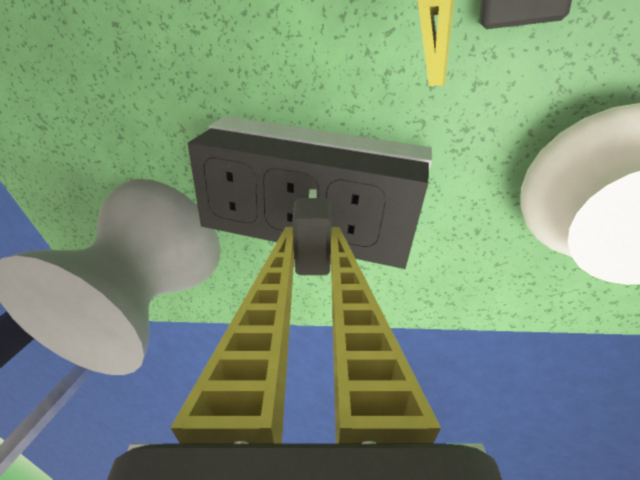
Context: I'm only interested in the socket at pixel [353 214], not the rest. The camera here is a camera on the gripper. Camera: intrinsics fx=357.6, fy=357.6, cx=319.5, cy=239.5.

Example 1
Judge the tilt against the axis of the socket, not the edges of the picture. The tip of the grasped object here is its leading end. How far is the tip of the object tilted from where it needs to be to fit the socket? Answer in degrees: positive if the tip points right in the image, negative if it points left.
-15°
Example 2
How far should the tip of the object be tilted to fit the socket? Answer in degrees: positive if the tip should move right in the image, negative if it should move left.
+15°
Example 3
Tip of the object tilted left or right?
Left
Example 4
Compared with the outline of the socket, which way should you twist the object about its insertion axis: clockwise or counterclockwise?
Twist it clockwise.
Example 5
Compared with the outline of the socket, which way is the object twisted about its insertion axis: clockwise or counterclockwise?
It's twisted counterclockwise.
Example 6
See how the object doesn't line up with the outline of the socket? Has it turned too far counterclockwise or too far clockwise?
counterclockwise
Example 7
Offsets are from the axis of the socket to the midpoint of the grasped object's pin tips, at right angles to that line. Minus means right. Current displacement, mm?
23.5 mm
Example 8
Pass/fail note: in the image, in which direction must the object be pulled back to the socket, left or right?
Right
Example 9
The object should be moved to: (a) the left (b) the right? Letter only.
b
